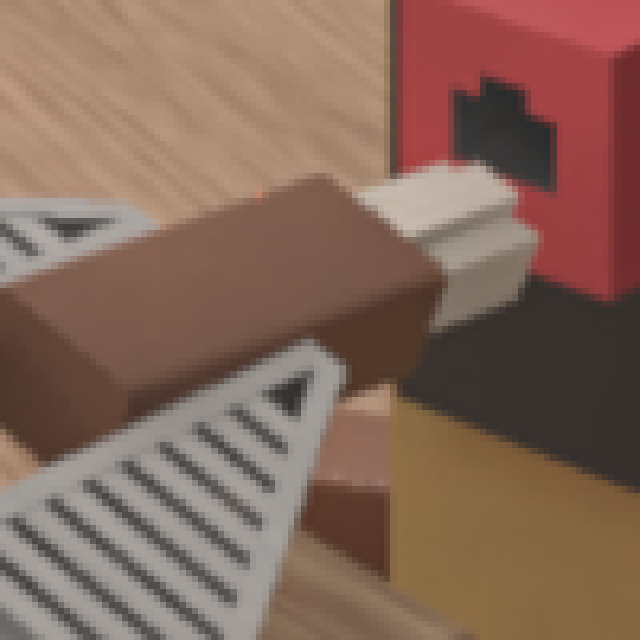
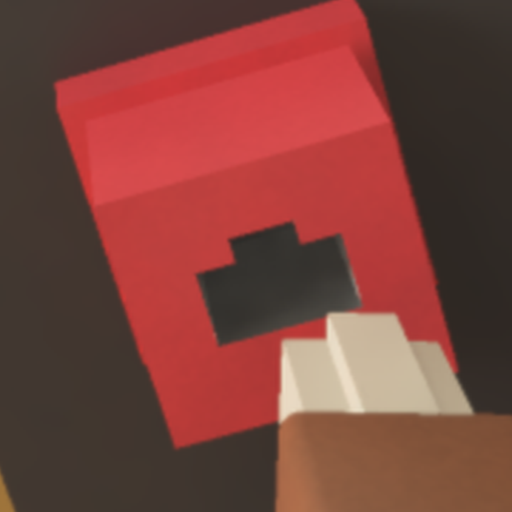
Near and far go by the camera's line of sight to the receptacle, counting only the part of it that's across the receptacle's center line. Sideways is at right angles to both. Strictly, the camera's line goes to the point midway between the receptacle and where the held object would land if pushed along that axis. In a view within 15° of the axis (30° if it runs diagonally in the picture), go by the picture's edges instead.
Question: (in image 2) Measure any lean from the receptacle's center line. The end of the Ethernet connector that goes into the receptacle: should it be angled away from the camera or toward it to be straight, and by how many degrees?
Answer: Toward the camera, 6°

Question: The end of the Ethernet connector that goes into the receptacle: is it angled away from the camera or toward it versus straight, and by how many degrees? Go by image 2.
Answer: Away from the camera, 6°

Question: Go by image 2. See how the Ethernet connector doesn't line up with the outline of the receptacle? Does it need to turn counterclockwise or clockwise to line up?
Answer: counterclockwise

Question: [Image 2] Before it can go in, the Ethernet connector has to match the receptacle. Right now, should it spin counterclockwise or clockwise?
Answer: counterclockwise

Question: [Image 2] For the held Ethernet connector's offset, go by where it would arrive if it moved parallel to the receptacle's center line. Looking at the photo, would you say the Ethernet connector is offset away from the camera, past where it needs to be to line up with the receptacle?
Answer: Yes

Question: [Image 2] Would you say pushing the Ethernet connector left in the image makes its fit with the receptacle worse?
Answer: No

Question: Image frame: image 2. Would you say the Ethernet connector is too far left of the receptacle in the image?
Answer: No

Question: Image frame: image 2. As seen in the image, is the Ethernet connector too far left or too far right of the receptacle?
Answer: Too far right
